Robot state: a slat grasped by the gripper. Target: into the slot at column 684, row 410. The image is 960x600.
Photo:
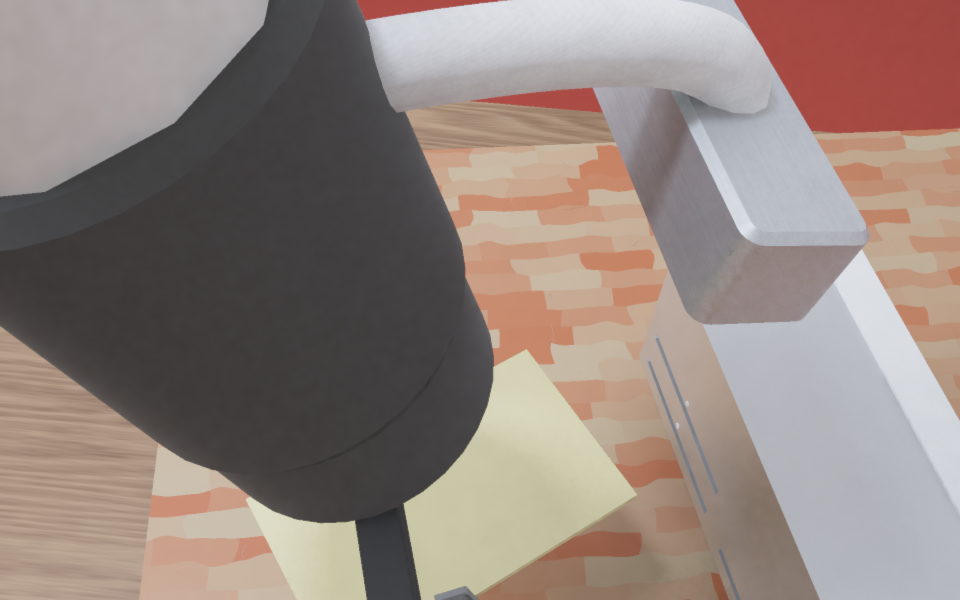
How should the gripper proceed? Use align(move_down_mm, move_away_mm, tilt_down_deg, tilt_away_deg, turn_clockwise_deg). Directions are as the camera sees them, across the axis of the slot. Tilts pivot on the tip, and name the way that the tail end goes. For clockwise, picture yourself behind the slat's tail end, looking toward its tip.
align(3.1, 11.0, -18, 8, 0)
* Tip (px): (579, 420)
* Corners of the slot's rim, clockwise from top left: (656, 333), (718, 491), (715, 495), (655, 338)
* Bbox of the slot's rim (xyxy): [655, 333, 718, 495]
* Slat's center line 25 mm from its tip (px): (512, 458)
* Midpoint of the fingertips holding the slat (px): (447, 502)
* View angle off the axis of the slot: 71 deg
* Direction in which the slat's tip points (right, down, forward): [0.85, -0.43, 0.31]
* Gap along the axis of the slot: 38.4 mm
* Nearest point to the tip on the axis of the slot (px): (573, 431)
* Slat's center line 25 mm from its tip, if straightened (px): (501, 434)
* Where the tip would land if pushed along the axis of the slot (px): (694, 398)
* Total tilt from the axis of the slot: 20 deg
